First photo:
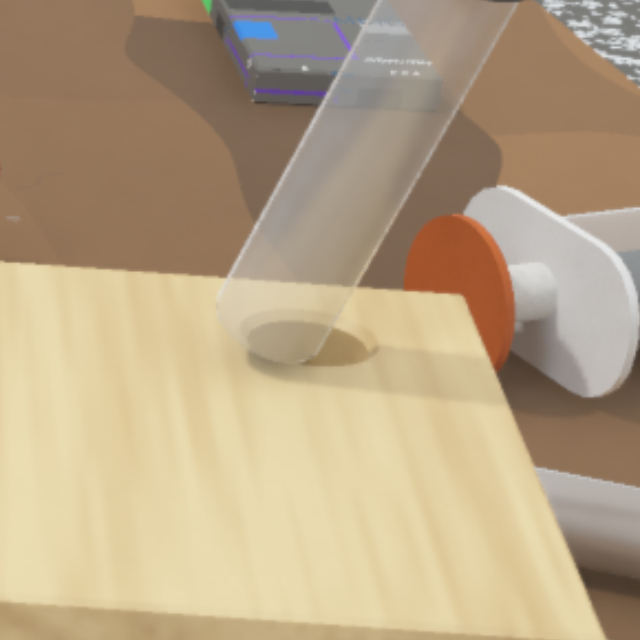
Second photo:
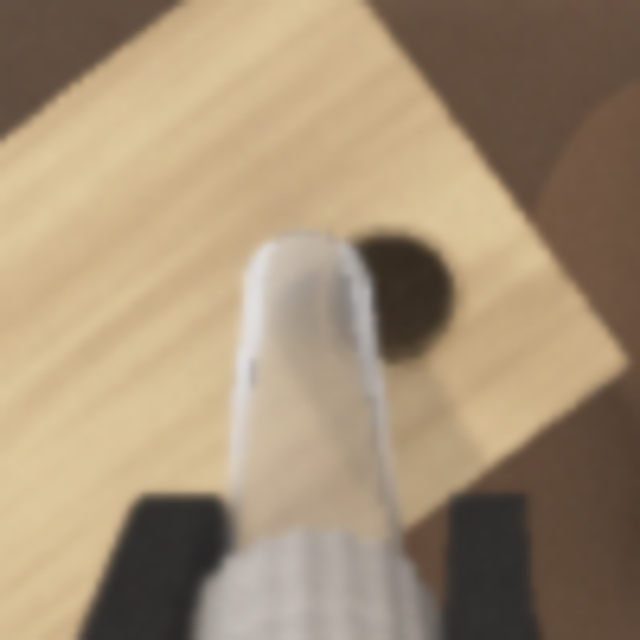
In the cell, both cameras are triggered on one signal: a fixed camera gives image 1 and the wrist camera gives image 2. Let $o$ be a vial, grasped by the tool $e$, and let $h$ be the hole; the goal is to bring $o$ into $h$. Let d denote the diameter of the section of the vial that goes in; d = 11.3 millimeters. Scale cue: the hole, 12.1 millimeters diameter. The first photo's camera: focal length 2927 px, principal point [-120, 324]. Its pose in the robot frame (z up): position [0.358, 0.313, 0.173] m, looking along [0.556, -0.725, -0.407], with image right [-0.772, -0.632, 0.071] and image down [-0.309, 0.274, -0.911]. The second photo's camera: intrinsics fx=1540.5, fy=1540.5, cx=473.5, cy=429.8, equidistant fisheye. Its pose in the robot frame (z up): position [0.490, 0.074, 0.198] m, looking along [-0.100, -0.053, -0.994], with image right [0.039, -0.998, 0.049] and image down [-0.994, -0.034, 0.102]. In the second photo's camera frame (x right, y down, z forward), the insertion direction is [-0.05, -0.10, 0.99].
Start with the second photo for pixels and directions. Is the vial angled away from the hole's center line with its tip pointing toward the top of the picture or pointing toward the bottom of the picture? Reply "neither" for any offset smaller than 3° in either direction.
up
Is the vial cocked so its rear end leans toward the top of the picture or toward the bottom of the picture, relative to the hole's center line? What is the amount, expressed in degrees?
down, 19.2°
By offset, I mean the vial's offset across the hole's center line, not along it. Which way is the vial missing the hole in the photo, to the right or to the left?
It's missing it to the left.
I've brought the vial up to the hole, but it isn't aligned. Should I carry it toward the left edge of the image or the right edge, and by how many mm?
The right edge, 8 mm
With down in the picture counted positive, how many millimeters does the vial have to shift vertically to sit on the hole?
1 mm
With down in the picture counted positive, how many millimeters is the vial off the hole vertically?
-1 mm
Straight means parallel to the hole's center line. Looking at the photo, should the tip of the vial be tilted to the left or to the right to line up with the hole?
To the right.
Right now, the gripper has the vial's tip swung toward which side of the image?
Left
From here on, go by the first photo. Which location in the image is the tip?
[263, 331]
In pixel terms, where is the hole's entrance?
[308, 337]
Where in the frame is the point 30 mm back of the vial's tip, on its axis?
[404, 79]
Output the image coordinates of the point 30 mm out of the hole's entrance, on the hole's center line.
[349, 52]
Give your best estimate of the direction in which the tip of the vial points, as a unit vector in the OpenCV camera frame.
[-0.37, 0.78, 0.51]
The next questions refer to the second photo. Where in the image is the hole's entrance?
[391, 298]
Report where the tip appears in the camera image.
[306, 286]
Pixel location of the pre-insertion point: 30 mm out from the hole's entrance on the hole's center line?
[390, 305]
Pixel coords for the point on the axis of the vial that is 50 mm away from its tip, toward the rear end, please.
[314, 567]
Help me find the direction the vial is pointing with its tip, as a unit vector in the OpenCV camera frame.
[-0.11, -0.42, 0.90]
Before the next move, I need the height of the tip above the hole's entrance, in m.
0.003 m
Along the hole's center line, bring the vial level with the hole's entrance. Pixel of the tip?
[308, 286]
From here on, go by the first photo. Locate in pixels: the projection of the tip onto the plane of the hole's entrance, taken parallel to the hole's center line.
[260, 356]
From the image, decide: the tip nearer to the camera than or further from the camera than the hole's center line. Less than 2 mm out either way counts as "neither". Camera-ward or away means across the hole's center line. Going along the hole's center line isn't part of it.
nearer
